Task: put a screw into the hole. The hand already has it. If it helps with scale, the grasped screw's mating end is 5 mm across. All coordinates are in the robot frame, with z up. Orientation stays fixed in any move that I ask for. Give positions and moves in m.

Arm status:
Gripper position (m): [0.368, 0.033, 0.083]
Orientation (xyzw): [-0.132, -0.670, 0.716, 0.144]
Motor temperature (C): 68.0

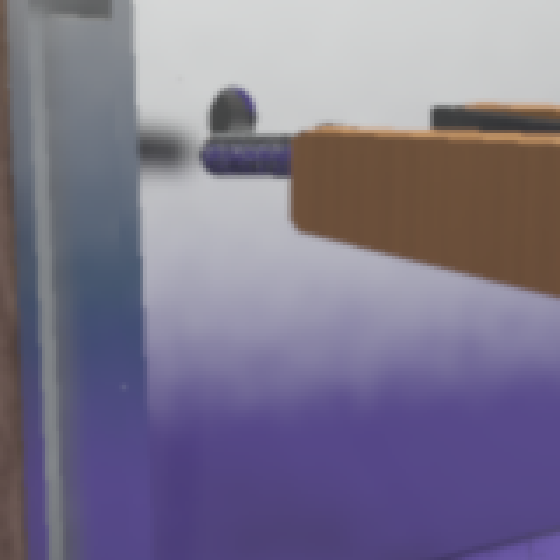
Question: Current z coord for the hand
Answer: 0.083 m

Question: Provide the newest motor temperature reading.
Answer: 68.0 C
